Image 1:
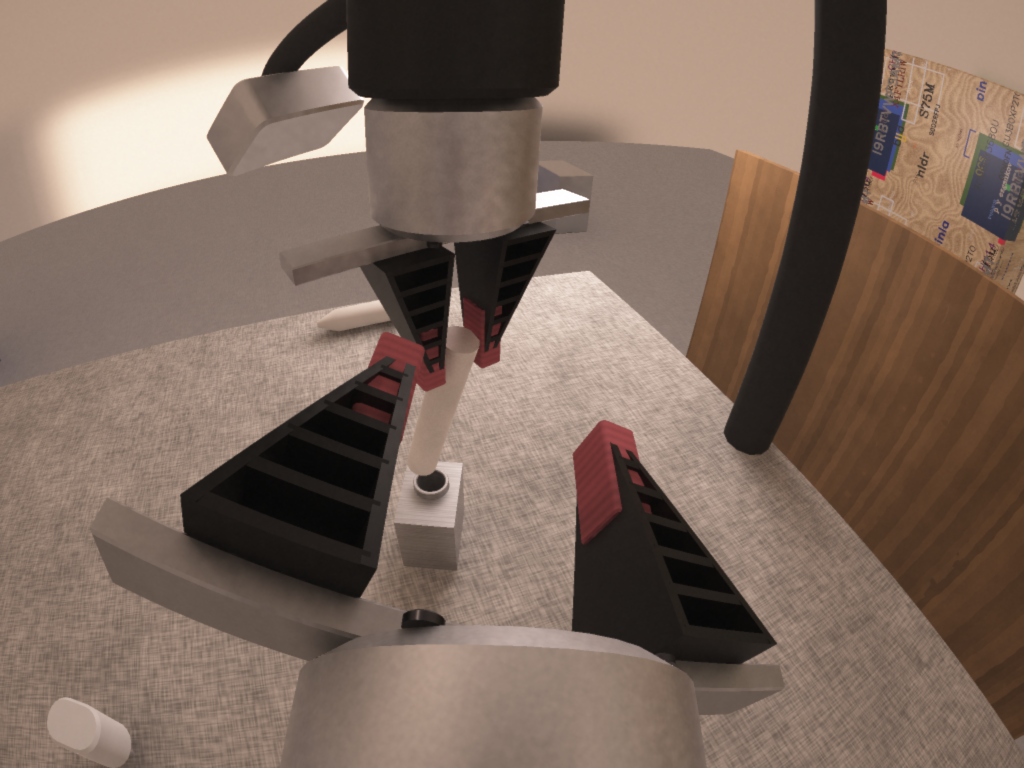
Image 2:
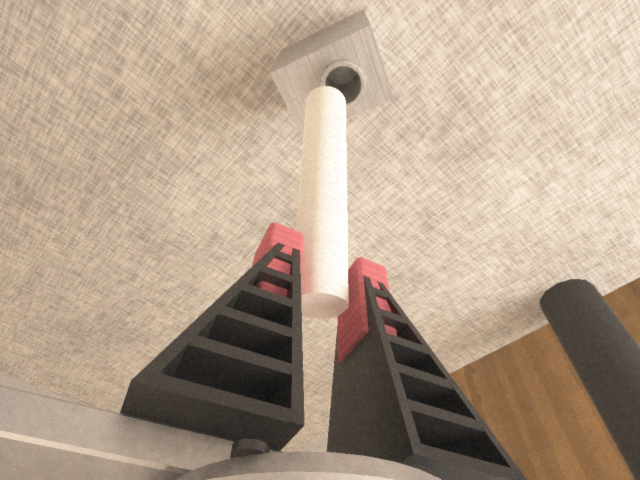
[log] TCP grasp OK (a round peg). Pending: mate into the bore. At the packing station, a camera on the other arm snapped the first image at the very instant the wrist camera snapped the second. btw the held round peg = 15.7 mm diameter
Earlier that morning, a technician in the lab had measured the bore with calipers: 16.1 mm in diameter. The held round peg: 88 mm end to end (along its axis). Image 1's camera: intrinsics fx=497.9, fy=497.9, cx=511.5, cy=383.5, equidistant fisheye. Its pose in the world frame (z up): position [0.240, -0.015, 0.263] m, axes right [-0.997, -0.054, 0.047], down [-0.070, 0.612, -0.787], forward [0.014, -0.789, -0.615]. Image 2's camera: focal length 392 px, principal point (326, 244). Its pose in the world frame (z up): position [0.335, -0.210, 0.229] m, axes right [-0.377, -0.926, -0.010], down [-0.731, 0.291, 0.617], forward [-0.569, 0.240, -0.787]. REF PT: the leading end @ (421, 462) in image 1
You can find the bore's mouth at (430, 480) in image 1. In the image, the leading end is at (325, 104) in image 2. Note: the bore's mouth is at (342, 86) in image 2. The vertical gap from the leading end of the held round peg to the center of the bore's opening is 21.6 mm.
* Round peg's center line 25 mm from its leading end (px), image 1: (430, 434)
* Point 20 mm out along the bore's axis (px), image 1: (428, 455)
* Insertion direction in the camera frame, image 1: [-0.05, 0.79, 0.61]
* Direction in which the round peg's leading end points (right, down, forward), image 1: [-0.30, 0.66, 0.69]
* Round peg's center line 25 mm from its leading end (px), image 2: (324, 146)
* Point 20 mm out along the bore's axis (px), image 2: (344, 101)
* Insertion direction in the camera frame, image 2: [0.01, -0.62, 0.79]
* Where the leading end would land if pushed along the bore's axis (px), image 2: (326, 87)
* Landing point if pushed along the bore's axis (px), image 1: (424, 489)

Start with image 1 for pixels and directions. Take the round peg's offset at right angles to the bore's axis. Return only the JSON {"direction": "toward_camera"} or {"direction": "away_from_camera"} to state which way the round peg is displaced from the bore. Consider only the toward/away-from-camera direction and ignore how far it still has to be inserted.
{"direction": "toward_camera"}

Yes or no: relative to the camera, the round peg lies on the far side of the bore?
No

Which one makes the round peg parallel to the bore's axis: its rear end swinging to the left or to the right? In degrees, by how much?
13.1 degrees left

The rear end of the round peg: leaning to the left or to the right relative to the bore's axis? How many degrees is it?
13.1 degrees right

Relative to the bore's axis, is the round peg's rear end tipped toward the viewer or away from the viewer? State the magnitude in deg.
10.8 degrees toward

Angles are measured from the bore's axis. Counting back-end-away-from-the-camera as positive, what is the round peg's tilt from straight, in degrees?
-10.8 degrees

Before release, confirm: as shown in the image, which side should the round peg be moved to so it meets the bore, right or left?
Right

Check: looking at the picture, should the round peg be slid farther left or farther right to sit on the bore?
Farther right

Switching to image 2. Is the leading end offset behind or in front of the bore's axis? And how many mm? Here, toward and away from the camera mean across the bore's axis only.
0.3 mm behind
